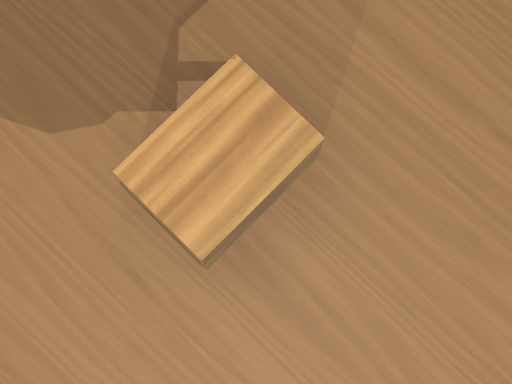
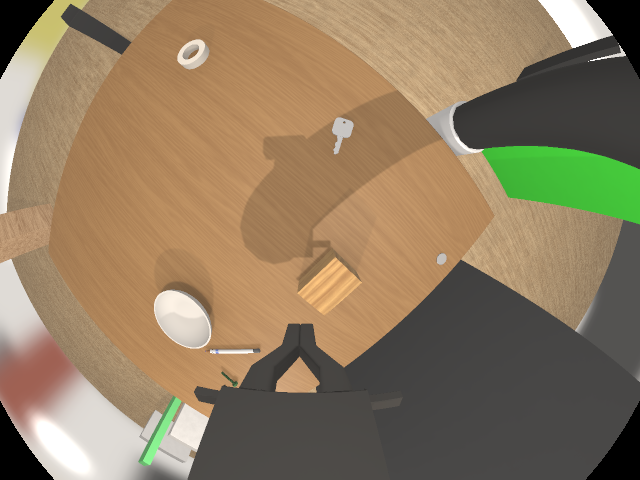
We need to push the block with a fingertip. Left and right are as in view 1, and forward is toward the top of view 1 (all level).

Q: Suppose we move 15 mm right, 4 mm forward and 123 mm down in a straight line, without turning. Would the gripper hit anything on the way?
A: No.
